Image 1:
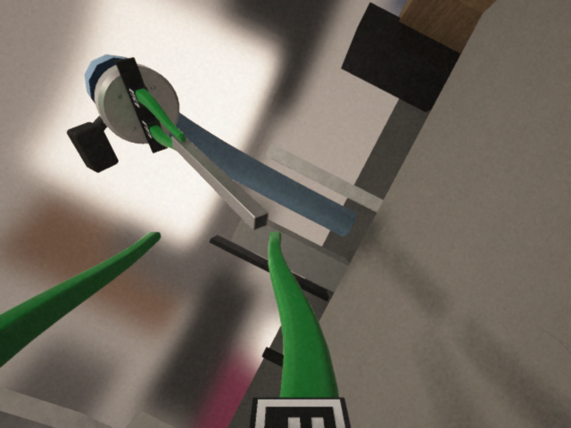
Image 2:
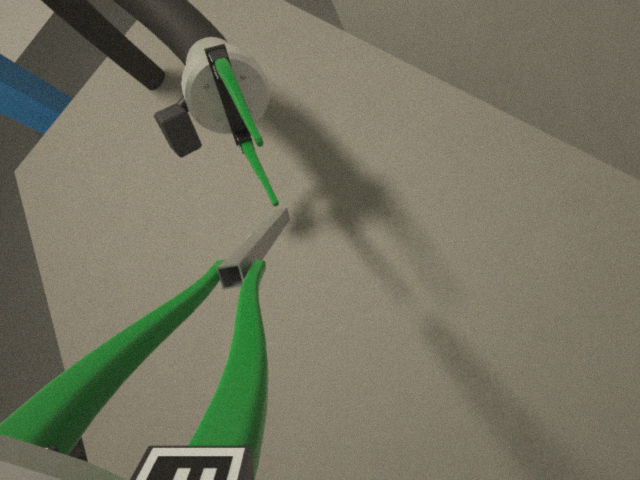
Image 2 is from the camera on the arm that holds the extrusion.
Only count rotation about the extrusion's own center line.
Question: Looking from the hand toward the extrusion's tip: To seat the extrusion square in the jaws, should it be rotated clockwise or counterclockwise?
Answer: clockwise

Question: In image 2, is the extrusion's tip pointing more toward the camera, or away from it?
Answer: away
